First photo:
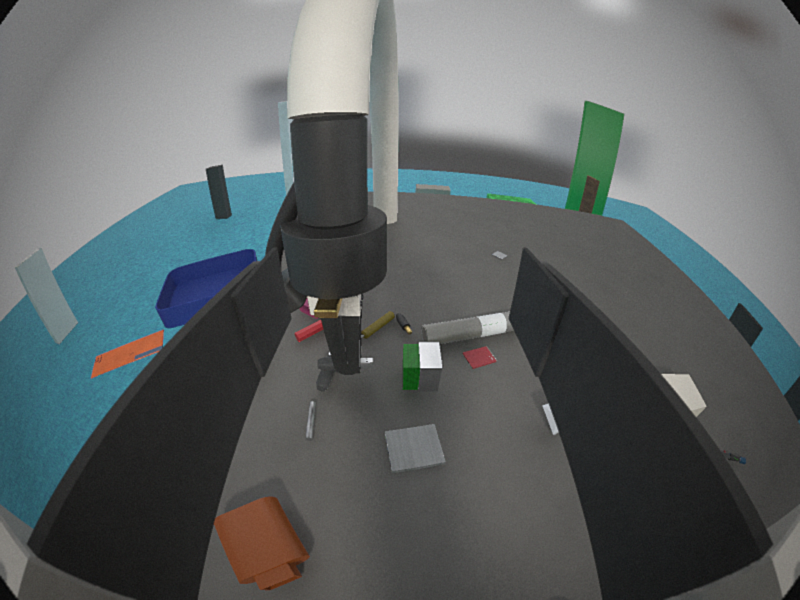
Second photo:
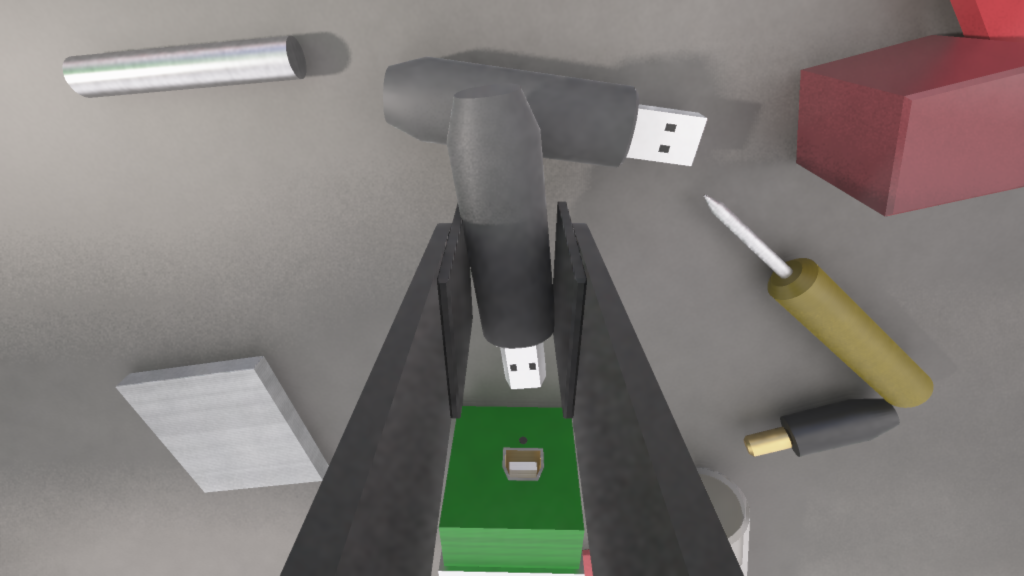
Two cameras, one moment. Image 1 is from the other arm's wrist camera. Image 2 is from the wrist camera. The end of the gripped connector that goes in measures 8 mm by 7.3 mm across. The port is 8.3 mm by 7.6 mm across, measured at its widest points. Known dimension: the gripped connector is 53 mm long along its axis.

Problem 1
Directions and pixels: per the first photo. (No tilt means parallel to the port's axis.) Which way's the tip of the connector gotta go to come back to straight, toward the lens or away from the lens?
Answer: Toward
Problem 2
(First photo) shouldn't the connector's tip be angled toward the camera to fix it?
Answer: yes
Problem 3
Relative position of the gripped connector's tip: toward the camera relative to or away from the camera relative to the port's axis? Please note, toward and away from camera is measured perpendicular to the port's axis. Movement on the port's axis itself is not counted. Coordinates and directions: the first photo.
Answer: Toward
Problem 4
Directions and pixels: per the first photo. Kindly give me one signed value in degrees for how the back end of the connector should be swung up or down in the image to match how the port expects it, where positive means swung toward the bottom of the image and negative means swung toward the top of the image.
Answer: -4°
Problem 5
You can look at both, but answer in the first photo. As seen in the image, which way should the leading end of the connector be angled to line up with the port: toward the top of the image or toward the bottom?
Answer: bottom
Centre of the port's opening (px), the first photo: (403, 364)
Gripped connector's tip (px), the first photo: (372, 362)
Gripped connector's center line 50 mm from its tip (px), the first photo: (321, 363)
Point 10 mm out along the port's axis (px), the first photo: (392, 364)
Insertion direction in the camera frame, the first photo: [1.00, 0.02, 0.01]
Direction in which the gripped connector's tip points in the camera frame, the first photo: [0.99, -0.03, 0.12]
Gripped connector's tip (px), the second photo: (525, 375)
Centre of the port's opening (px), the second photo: (523, 463)
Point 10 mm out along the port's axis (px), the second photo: (523, 434)
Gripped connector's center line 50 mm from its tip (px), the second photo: (490, 114)
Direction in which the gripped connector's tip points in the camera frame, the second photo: [0.11, 0.83, 0.55]
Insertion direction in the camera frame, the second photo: [0.00, 0.85, 0.53]
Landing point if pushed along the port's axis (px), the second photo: (523, 470)
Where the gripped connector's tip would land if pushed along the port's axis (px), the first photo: (403, 363)
